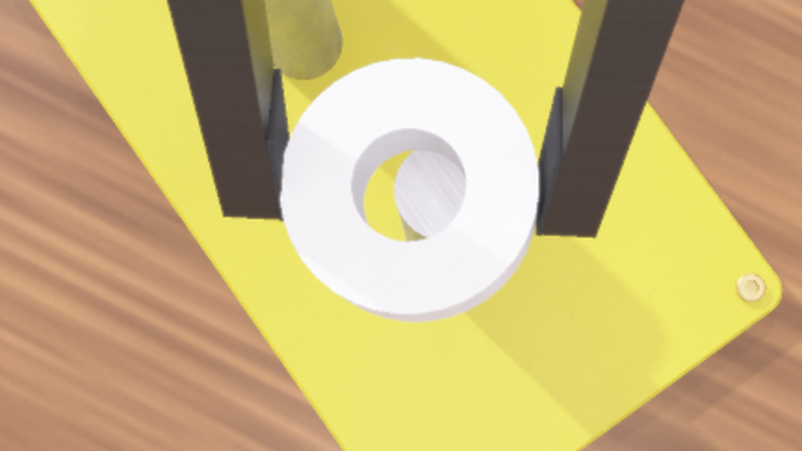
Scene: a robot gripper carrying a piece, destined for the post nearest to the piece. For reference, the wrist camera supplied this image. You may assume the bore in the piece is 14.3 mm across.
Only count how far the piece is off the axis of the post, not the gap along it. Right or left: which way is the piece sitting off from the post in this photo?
left
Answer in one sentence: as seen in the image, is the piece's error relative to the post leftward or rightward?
Its error is leftward.
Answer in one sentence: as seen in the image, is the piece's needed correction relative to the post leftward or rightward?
Its needed correction is rightward.
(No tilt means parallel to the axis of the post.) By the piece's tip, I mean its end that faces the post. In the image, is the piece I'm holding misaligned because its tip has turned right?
Yes
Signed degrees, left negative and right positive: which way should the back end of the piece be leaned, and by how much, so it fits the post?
+3°
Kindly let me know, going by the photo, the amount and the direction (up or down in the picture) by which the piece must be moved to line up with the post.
Up, 2.5 mm
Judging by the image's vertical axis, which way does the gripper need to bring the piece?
Up
